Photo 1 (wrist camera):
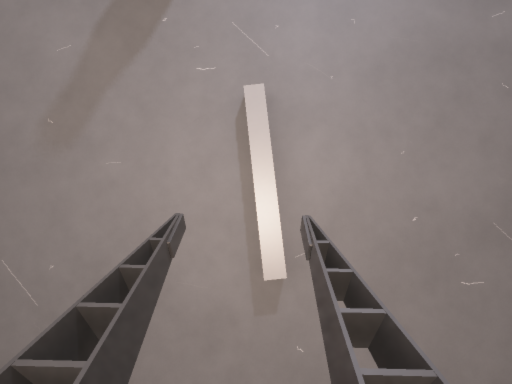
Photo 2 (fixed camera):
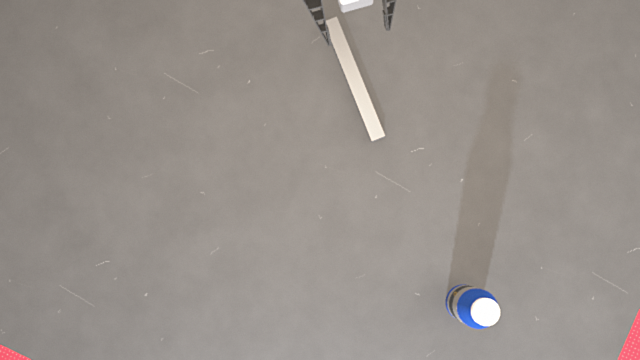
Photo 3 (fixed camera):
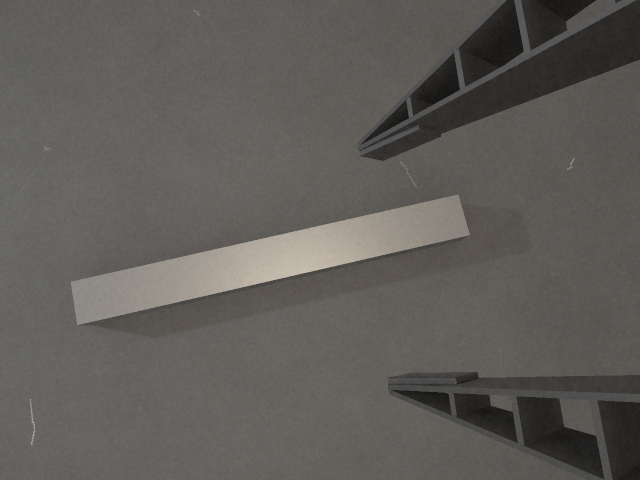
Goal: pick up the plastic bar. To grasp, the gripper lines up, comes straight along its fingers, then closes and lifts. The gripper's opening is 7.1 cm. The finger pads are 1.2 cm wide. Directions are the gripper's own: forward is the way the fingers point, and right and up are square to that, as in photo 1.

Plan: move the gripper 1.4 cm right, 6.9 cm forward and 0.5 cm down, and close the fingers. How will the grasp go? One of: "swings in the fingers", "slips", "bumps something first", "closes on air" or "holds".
holds
